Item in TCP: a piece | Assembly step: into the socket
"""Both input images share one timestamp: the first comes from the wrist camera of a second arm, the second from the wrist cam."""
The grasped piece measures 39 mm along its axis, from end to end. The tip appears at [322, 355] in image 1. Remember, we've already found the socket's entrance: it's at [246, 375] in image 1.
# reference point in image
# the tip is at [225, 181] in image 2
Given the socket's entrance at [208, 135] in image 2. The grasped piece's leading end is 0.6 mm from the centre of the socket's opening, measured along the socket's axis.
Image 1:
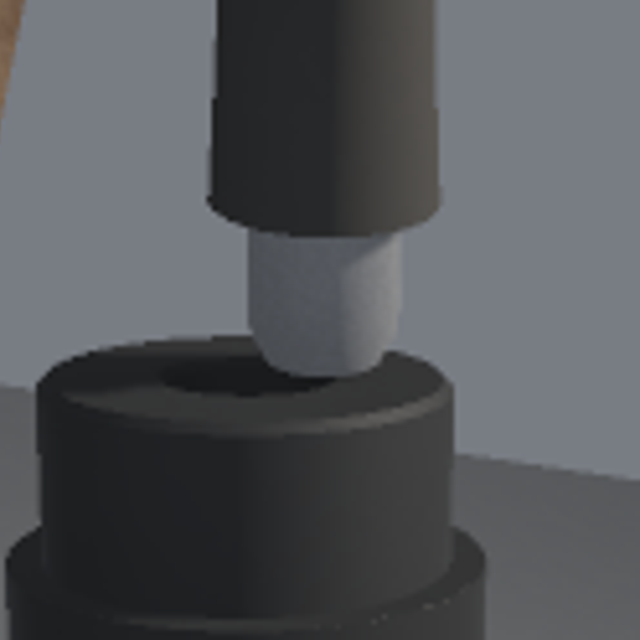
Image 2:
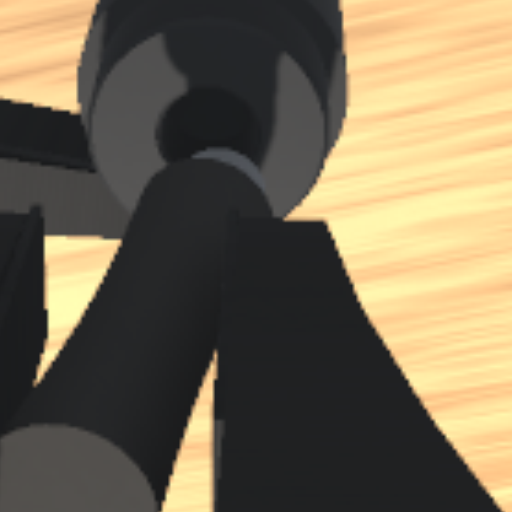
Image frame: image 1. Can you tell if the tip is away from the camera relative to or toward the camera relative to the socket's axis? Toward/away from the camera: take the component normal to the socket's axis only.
away

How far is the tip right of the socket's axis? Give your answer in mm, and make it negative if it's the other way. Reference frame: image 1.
3.1

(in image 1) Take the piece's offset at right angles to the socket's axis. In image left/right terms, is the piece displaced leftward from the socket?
No

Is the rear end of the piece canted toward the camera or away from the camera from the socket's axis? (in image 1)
toward

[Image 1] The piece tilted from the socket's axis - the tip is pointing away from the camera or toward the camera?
away

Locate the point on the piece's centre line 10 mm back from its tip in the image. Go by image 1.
[325, 116]

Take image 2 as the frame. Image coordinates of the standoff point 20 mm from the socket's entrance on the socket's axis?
[193, 272]

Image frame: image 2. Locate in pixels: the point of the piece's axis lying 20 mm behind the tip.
[157, 318]

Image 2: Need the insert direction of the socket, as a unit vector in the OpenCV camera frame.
[0.00, -0.45, 0.89]

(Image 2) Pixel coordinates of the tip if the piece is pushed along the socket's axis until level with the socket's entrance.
[226, 178]

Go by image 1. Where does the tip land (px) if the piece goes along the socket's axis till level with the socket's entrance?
[322, 368]

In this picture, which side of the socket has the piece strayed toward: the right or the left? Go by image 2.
It has strayed toward the right.

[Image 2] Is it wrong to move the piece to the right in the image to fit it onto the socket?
Yes
